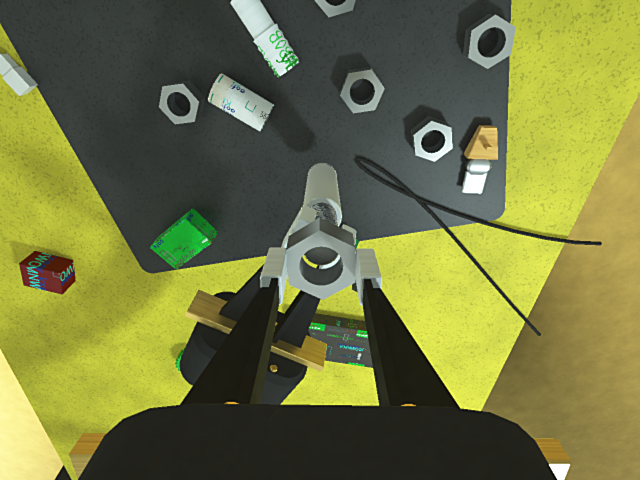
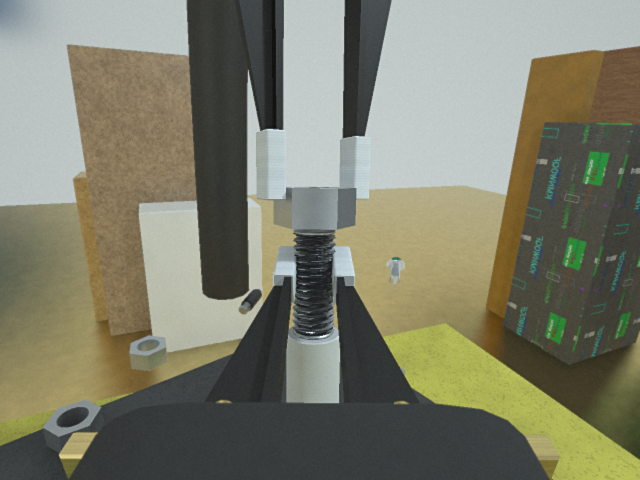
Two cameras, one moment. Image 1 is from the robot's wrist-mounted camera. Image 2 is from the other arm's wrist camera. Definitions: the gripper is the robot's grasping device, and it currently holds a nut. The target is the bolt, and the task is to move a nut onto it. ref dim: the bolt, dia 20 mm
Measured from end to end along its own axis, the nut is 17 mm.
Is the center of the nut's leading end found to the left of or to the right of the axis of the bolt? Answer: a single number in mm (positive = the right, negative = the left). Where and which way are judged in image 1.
0
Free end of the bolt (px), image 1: (321, 249)
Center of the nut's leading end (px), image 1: (321, 250)
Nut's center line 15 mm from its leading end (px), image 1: (321, 264)
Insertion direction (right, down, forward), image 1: [0.01, -0.40, 0.92]
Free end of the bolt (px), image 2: (314, 229)
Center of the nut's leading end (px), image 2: (314, 225)
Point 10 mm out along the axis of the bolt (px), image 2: (314, 207)
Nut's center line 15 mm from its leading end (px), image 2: (315, 191)
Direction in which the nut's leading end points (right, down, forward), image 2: [-0.02, 0.99, 0.16]
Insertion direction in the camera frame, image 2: [-0.01, 0.99, 0.15]
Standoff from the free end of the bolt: 2 mm
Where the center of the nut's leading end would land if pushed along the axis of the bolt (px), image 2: (314, 229)
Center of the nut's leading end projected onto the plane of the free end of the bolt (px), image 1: (321, 249)

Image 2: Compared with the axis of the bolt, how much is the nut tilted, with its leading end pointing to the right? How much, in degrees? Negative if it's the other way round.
0

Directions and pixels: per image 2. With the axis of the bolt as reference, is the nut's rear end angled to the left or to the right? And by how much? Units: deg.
0°

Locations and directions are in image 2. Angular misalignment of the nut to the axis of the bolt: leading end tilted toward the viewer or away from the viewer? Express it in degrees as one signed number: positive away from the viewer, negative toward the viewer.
0

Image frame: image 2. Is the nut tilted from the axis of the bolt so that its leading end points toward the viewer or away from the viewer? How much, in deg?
0°
